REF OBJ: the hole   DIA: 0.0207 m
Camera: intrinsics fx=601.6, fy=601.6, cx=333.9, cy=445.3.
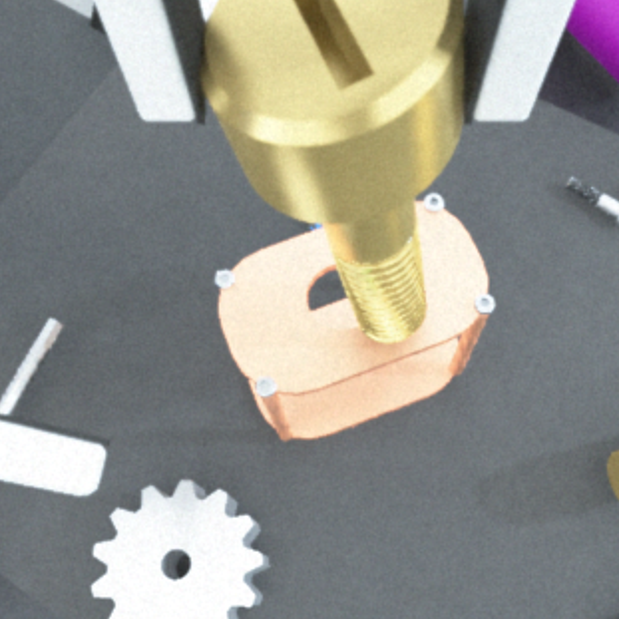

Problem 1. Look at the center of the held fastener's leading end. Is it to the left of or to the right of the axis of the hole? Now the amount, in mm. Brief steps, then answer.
Leading end at [391, 311], hole at [342, 296]
Gap along the axis ≈ 2.9 mm
Pushed straight in, it lands at [390, 316]
Its miss has a component of 48.9 px to the right
Scale that way ≈ 3.56 px/mm
Offset = 48.9 / 3.56 = 13.7 mm
Final answer: 13.7 mm right
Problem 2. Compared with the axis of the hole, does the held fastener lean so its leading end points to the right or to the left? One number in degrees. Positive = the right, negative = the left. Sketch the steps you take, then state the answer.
Leading end at [391, 311]
50 mm back along its center line: [364, 194]
If it were straight, that would be at [406, 192]
The difference has a component of 41.9 px to the left
At about 5.13 px/mm, that's 41.9 / 5.13 = 8.2 mm
Its upper end leans asin(8.2 / 50) = 9° that way, so its leading end points to the right
Final answer: 9
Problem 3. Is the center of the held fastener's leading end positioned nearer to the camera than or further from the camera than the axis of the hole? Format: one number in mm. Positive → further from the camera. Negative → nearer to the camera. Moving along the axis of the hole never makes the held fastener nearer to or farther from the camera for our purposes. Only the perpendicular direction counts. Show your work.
Leading end at [391, 311], hole at [342, 296]
Gap along the axis ≈ 2.9 mm
Pushed straight in, it lands at [390, 316]
Its miss has a component of 18.8 px nearer to the camera
Scale that way ≈ 3.25 px/mm
Offset = 18.8 / 3.25 = 5.8 mm
Final answer: -5.8
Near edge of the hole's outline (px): [341, 329]
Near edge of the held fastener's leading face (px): [390, 341]
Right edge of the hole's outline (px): [379, 297]
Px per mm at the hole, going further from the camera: 3.2
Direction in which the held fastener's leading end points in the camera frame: [0.20, 0.25, 0.95]
